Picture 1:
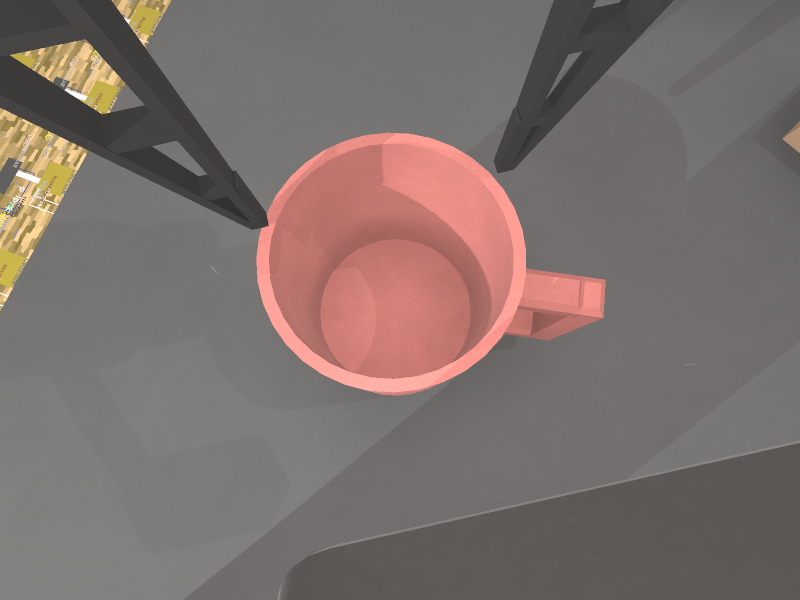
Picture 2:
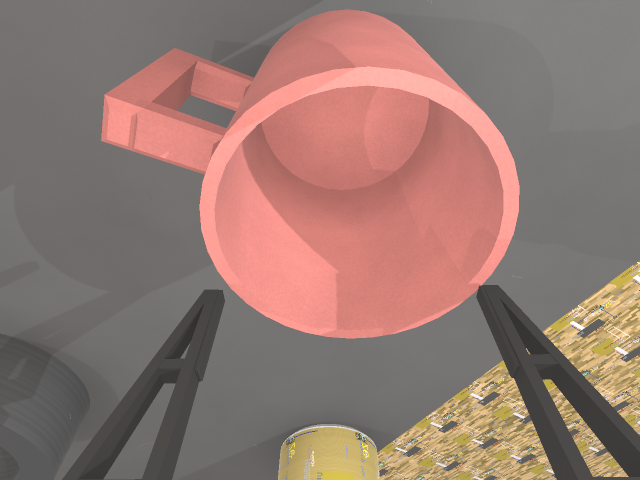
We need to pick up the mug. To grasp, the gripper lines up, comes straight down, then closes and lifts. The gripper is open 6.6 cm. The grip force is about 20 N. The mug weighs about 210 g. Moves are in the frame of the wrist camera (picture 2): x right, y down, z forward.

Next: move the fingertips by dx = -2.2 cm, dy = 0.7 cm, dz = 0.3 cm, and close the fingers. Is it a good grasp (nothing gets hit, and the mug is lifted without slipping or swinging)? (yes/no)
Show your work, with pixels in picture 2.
Open fingertips: (144, 318) and (390, 314)
Their height above the table: 9.4 cm
Way in: clear.
Between the pads: nothing. They close 0.5 cm short of it.
Answer: no
